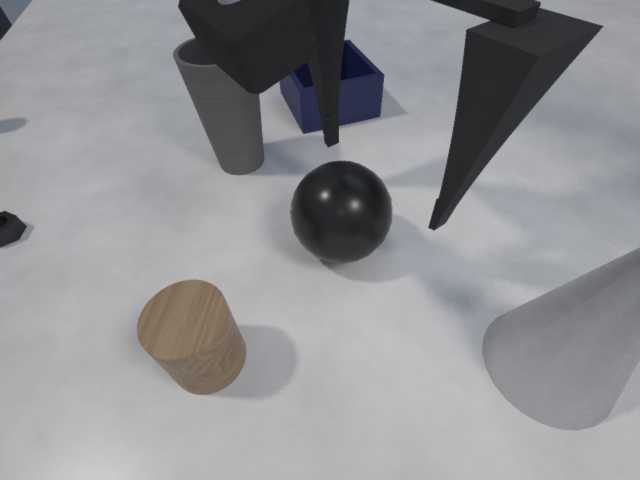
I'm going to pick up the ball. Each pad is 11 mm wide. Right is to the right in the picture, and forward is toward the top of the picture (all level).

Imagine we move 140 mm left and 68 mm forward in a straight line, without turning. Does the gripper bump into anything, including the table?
Yes
